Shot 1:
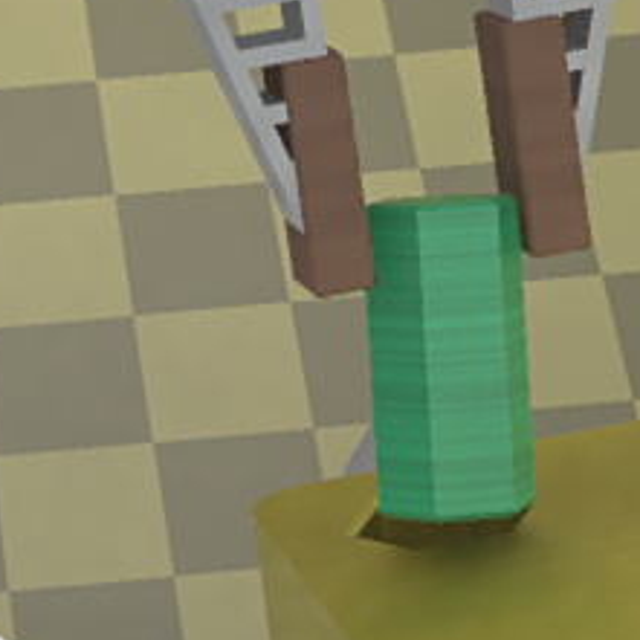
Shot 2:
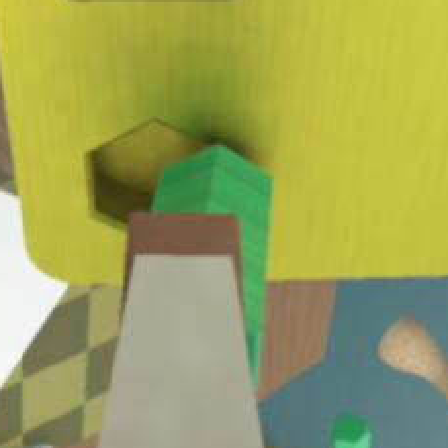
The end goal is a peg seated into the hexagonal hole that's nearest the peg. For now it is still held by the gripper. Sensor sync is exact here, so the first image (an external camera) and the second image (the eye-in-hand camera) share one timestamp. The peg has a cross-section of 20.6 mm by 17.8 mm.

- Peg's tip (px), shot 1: [458, 511]
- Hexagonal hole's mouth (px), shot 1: [441, 515]
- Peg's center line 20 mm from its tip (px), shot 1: [448, 354]
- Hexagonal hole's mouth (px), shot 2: [155, 185]
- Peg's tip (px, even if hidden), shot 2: [216, 198]
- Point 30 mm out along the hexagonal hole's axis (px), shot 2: [161, 314]
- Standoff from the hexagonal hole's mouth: 3.6 mm
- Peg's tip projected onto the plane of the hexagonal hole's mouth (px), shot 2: [215, 184]
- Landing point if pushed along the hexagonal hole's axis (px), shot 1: [461, 537]
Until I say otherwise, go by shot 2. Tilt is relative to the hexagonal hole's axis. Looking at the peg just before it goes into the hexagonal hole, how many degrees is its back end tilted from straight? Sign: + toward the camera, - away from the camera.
+7°
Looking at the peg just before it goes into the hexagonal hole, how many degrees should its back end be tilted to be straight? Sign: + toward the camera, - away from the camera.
-7°
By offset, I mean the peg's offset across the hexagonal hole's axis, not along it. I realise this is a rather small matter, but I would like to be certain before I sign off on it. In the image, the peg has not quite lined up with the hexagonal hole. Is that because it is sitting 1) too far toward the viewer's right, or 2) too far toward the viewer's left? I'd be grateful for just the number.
1
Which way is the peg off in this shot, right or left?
It's off to the right.
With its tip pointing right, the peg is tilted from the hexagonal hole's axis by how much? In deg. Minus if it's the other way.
9
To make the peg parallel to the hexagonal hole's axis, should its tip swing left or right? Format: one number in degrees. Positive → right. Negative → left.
-9
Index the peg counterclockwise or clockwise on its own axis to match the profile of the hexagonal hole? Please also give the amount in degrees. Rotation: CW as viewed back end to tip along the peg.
0 deg
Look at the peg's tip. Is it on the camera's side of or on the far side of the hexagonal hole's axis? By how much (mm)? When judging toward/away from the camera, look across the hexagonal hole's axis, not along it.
0.9 mm to the far side
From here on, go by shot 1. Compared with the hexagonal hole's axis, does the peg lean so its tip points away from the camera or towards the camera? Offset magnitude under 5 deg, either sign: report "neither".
Towards
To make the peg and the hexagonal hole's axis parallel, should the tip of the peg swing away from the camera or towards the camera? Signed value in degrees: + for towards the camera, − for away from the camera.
-11
